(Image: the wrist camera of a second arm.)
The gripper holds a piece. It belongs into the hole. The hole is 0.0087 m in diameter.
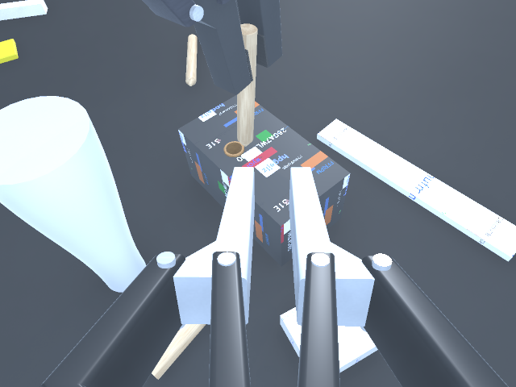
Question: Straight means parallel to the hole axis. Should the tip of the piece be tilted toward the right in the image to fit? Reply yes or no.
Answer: yes

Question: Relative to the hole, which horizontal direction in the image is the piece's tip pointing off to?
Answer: Left

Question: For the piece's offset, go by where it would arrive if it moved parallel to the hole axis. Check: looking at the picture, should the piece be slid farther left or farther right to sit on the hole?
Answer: Farther left

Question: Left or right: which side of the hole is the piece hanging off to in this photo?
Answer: right

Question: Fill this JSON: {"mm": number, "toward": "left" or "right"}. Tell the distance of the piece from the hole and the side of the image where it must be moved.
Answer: {"mm": 6.1, "toward": "left"}

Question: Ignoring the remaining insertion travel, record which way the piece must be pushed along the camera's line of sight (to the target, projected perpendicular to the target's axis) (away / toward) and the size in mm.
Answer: Away, 6.6 mm
